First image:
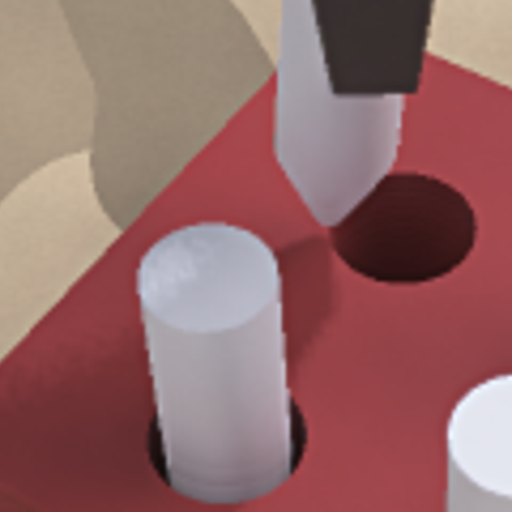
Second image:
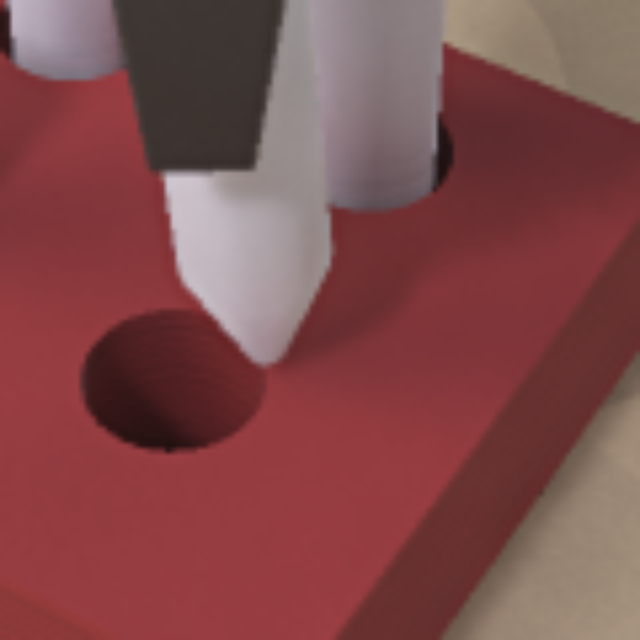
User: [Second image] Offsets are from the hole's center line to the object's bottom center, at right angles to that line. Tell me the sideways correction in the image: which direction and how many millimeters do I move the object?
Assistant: Left, 6 mm

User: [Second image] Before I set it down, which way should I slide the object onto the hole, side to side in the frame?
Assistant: Left

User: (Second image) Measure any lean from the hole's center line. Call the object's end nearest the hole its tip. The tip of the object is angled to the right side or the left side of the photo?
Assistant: It is angled to the right side.
